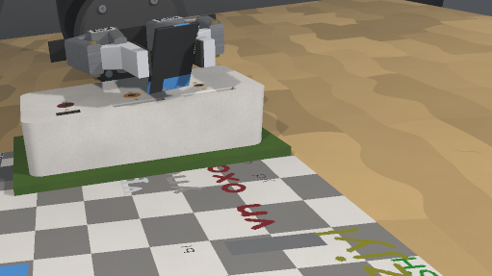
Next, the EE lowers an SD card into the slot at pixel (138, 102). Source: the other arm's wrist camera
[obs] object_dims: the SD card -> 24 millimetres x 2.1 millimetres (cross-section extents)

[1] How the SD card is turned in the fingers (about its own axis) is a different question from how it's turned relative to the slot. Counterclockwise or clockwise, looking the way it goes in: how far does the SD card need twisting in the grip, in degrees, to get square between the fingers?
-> clockwise, 19 degrees

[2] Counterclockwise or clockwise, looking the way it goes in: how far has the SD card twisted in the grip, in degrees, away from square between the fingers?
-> counterclockwise, 19 degrees

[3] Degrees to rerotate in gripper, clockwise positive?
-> +19°

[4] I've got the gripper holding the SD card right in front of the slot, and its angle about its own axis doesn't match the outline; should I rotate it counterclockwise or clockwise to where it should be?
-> Rotate it 20° clockwise.

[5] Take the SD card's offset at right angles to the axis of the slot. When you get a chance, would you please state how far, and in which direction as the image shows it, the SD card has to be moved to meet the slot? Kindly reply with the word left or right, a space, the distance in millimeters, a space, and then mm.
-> left 15.2 mm

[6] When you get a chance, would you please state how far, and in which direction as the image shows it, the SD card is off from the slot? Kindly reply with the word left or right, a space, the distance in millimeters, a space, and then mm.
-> right 15.2 mm

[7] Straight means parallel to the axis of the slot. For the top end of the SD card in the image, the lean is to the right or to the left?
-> right

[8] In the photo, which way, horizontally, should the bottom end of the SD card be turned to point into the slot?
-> Right

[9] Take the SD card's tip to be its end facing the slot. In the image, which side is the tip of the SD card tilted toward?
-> Left

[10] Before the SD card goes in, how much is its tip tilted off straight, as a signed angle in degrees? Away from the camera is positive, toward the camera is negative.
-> +9°
